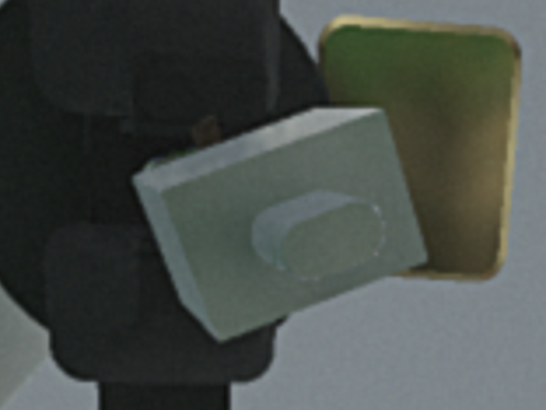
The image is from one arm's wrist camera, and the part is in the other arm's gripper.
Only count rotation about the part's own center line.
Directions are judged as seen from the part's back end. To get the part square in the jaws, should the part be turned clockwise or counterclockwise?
counterclockwise
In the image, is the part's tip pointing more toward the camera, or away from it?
toward
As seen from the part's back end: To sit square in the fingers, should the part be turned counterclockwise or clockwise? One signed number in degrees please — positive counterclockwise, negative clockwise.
21.6
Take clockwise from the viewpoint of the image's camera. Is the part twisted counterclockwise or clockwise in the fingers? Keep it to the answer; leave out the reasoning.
counterclockwise
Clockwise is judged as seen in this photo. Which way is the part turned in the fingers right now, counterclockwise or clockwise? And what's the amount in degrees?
counterclockwise, 21.6 degrees
